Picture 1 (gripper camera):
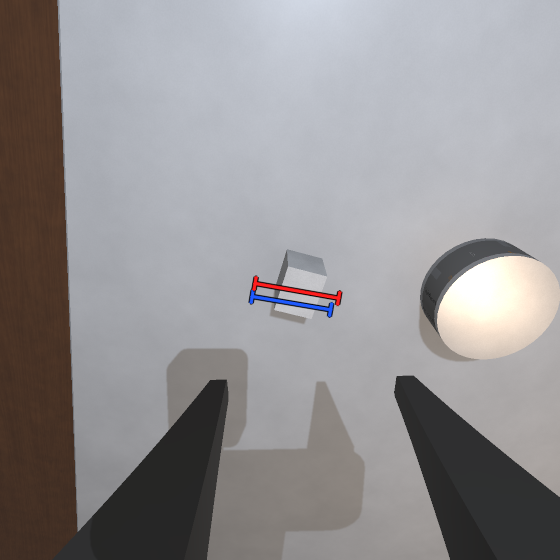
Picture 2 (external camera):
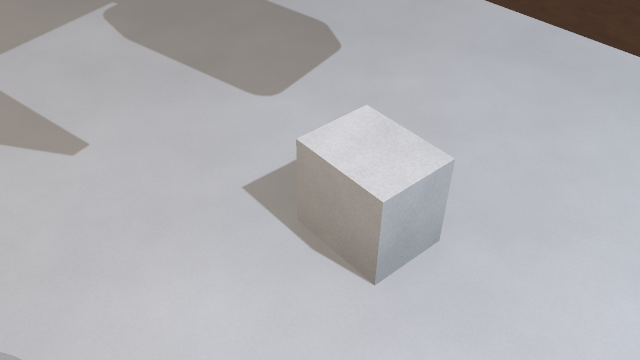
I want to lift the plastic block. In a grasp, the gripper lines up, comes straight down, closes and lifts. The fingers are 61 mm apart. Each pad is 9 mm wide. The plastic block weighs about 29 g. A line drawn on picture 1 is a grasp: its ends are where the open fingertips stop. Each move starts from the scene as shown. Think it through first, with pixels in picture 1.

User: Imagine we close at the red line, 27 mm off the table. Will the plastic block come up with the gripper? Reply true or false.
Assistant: Open fingertips: (255, 283) and (338, 298)
Way in: clear.
The fingers overlap it by 5 mm from their tips.
Width at the pads: 28 mm
Once gripped, the pads press on it head-on.
Weight: about 29 g
Center of mass: (298, 283), 1 mm horizontally from the middle of where it's gripped
The pads can hold that.
Answer: true

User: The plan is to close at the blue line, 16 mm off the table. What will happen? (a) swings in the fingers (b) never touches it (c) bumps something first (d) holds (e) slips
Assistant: Open fingertips: (252, 296) and (330, 309)
Way in: clear.
The fingers overlap it by 17 mm from their tips.
Width at the pads: 27 mm
Once gripped, the pads press on it head-on.
Weight: about 29 g
Center of mass: (298, 283), 17 mm horizontally from the middle of where it's gripped
The pads can hold that.
Answer: d
